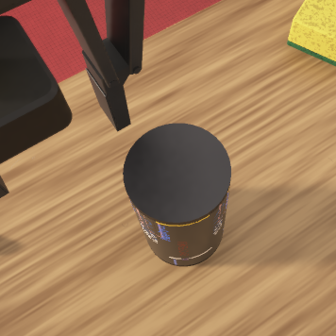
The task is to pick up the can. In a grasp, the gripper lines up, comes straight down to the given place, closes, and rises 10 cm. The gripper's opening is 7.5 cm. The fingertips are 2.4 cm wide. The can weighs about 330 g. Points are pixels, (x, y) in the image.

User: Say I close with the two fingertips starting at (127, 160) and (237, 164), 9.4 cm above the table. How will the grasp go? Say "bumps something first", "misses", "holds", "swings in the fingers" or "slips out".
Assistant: holds
